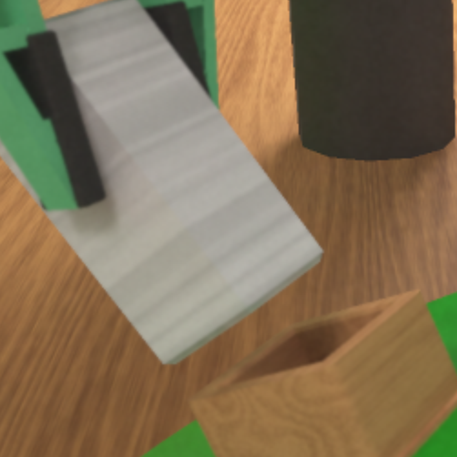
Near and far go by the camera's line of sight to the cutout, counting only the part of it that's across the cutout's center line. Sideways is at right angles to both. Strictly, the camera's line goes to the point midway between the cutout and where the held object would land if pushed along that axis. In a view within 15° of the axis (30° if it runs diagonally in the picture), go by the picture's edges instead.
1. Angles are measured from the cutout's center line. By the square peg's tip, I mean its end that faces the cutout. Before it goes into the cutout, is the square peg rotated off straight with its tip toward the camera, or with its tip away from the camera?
It's rotated with its tip toward the camera.

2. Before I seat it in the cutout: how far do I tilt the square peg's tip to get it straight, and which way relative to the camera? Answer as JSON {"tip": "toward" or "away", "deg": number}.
{"tip": "away", "deg": 8}

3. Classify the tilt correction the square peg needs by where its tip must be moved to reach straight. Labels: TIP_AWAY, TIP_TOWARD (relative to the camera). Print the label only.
TIP_AWAY

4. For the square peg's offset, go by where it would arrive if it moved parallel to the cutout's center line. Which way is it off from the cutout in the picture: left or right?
Left

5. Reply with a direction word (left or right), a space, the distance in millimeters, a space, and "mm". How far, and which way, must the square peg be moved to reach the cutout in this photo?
right 6.9 mm

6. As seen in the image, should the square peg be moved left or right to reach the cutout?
Right

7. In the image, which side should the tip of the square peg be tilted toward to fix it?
Left
